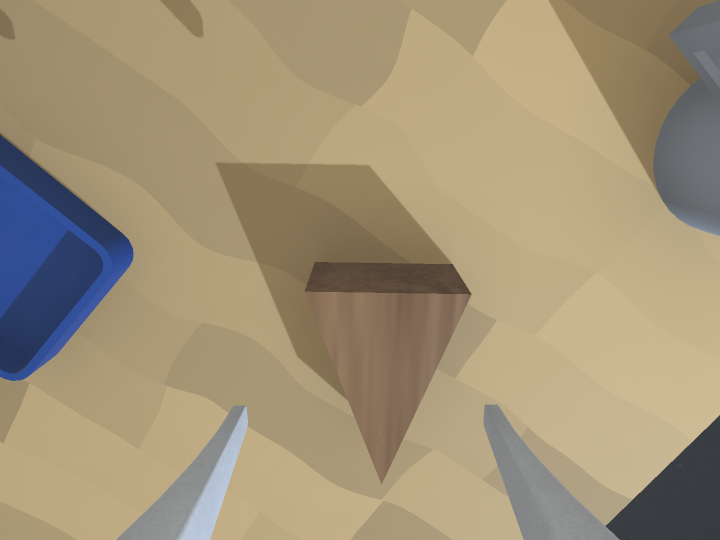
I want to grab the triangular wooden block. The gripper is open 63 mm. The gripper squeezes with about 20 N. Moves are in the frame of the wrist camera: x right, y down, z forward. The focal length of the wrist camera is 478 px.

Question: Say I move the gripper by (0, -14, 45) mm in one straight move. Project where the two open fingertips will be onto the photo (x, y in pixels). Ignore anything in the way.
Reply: (277, 339) and (452, 338)

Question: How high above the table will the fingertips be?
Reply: 46 mm

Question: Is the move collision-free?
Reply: Yes

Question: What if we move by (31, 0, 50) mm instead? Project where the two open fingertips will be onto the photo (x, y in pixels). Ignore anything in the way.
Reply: (362, 374) and (532, 373)

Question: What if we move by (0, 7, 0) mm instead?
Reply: (247, 442) and (483, 441)
